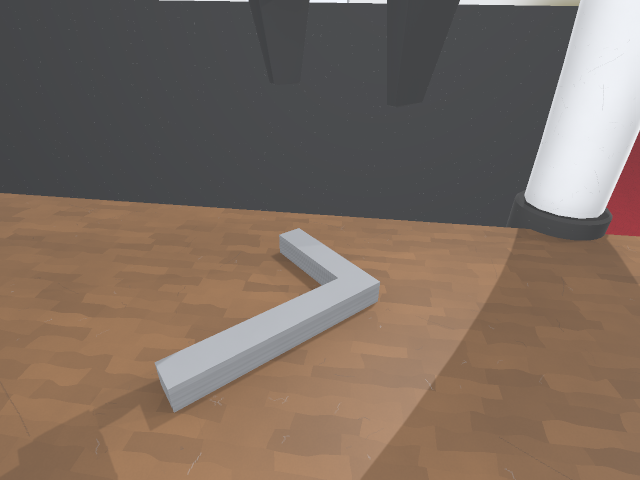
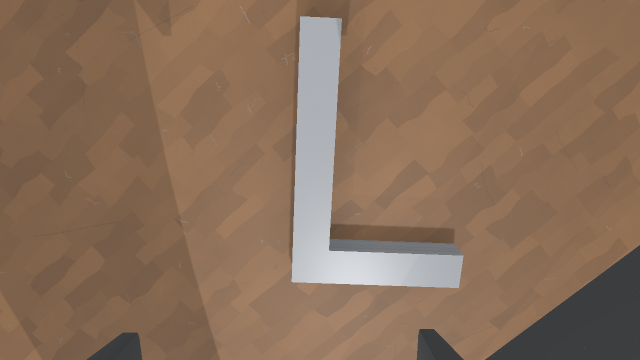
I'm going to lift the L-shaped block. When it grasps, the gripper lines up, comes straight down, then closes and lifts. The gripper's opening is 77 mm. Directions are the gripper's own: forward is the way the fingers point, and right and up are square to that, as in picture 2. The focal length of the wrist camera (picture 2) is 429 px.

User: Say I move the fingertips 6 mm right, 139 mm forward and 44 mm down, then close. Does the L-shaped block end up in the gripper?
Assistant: No.

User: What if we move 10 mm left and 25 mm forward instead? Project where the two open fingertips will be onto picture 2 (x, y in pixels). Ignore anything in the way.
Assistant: (140, 309) and (369, 307)

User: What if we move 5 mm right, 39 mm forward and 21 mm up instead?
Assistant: (191, 234) and (407, 232)

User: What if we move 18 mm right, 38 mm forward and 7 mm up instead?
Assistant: (231, 272) and (443, 271)
